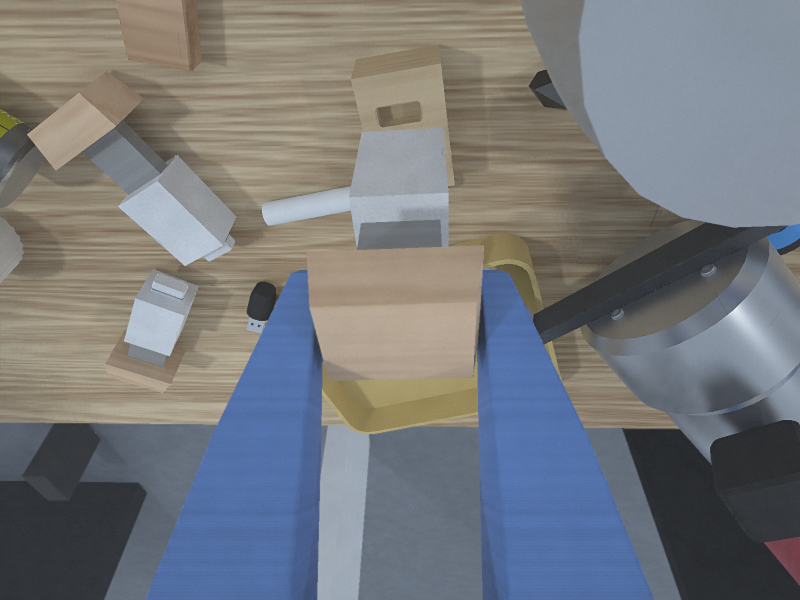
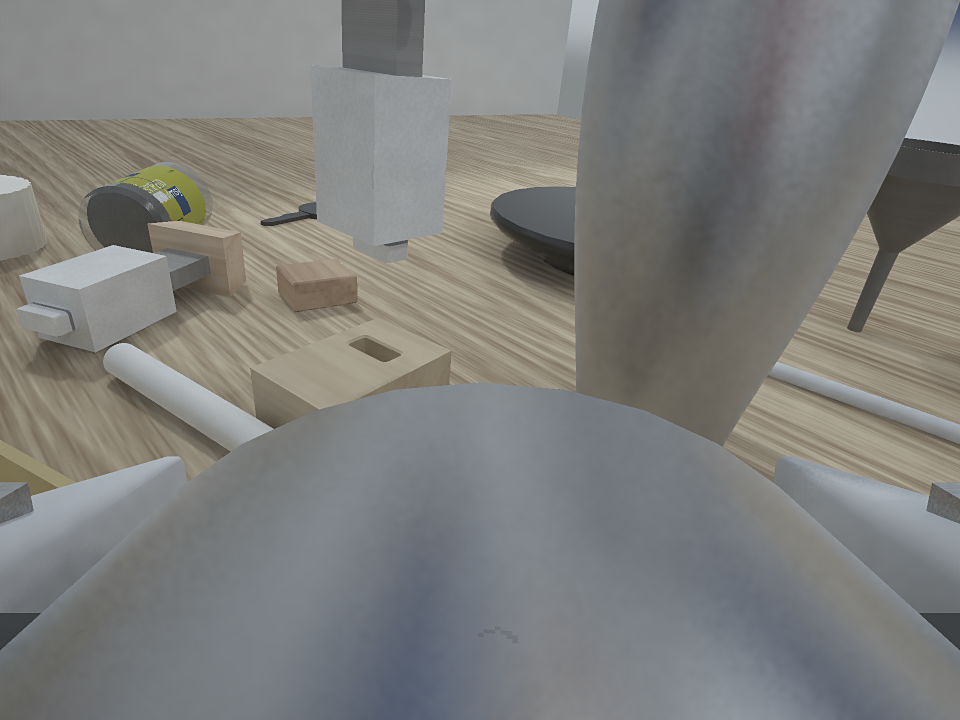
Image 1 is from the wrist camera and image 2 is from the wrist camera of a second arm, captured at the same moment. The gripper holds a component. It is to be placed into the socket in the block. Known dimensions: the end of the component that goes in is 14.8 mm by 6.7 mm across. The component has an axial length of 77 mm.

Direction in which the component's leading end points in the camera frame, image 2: [-0.09, 0.88, 0.47]
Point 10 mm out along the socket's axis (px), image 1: (398, 128)
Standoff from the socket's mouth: 28 mm
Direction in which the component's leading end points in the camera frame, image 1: [0.03, -0.68, 0.73]
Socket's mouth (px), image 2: (374, 347)
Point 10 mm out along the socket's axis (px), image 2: (374, 315)
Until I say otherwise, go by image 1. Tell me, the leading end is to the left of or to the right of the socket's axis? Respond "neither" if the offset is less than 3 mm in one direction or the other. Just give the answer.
neither
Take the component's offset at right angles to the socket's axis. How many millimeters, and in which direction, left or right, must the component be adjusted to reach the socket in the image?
2 mm, left
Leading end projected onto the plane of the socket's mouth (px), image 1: (406, 115)
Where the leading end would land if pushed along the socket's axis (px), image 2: (379, 351)
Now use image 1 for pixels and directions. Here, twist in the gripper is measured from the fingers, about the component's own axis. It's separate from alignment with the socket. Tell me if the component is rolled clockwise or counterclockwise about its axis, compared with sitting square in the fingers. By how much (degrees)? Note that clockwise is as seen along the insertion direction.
Counterclockwise, 4°
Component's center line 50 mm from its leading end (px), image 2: (381, 25)
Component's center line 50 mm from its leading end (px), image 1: (400, 256)
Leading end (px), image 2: (379, 253)
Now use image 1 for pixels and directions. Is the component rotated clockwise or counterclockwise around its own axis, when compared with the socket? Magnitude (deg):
Clockwise, 6°
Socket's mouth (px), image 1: (399, 115)
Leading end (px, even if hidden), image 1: (404, 154)
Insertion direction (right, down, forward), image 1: [0.02, -0.69, 0.73]
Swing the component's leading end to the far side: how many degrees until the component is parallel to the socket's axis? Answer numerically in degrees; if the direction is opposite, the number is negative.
-1
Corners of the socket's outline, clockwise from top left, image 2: (346, 342), (365, 335), (402, 353), (384, 361)
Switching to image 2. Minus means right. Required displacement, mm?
1 mm
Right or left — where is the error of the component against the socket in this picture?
Right
